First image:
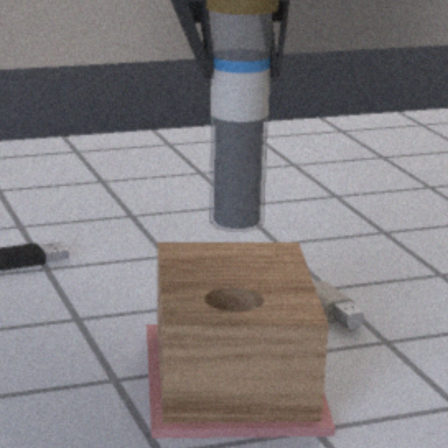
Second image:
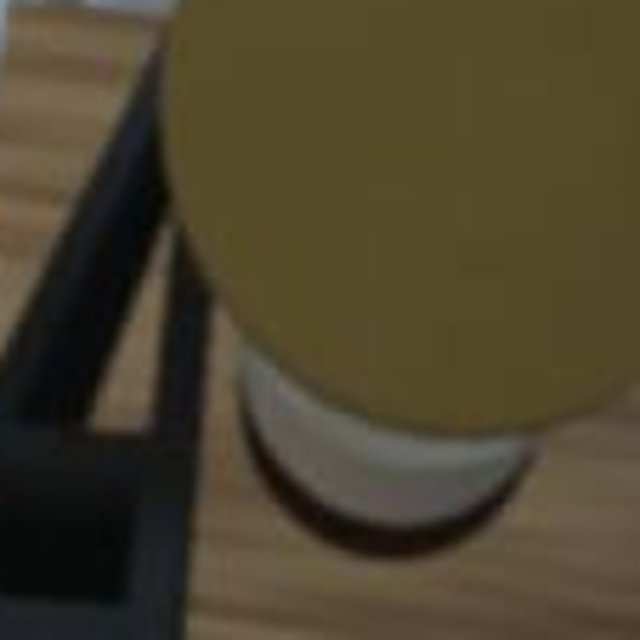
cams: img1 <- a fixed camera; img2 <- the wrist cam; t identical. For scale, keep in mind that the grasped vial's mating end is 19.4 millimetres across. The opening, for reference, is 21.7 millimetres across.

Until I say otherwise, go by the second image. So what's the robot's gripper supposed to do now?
It's lined up and straight, so slide it straight in.
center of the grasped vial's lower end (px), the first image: (236, 223)
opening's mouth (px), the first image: (234, 299)
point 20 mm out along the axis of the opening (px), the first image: (236, 248)
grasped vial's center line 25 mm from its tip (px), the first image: (238, 155)
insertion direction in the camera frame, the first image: [-0.03, 0.89, 0.45]
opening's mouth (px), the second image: (390, 385)
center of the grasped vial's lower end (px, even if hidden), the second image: (397, 346)
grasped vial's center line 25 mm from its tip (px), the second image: (412, 289)
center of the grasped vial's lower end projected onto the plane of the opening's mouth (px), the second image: (389, 397)
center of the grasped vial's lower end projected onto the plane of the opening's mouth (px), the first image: (234, 298)
